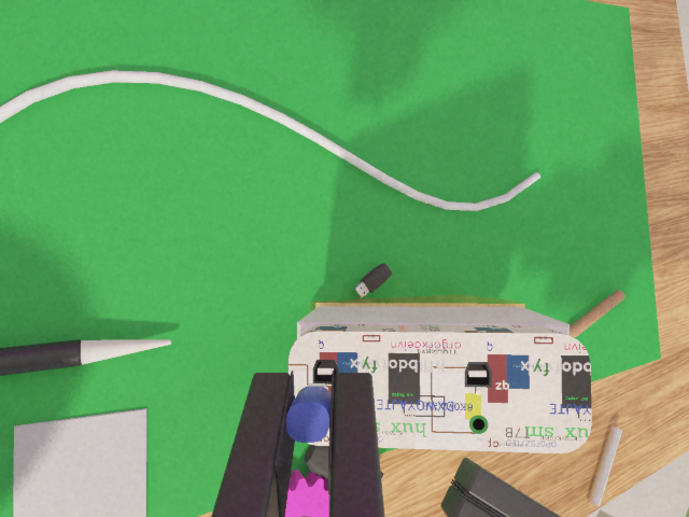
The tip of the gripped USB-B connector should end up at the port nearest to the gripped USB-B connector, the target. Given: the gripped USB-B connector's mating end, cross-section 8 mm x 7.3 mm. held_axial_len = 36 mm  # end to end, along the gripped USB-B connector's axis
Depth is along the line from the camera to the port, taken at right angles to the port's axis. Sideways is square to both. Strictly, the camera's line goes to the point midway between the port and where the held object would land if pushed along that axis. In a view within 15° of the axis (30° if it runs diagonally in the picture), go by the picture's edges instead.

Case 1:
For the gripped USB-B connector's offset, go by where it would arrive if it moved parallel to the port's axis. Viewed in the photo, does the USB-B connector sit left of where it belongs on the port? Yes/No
No

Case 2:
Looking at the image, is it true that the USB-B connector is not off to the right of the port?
No

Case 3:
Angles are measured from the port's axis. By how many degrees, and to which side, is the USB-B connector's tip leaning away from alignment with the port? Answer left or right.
2 degrees, left

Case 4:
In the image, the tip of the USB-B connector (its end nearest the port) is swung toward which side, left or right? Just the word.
left

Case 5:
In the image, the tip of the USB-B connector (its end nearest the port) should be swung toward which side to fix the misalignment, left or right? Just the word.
right

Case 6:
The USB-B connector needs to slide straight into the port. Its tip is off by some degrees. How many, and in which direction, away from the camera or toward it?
8 degrees, away from the camera.

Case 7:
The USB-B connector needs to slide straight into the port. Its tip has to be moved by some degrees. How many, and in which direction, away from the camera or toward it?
8 degrees, toward the camera.
